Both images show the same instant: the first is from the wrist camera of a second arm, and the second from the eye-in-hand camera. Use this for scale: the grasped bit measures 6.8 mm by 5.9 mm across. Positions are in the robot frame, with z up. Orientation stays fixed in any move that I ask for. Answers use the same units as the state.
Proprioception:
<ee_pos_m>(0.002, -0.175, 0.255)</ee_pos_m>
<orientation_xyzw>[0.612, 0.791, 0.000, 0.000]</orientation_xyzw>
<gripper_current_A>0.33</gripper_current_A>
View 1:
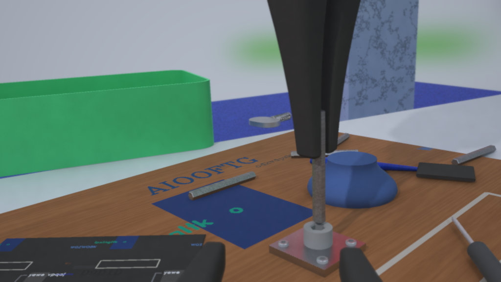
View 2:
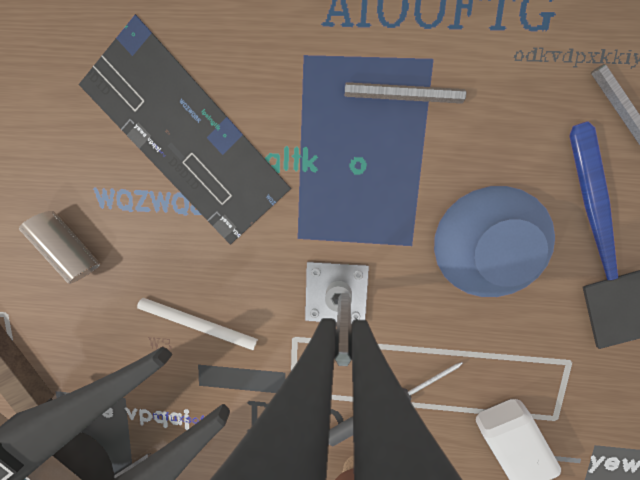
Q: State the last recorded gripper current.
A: 0.33 A
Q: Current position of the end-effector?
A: (0.002, -0.175, 0.255)
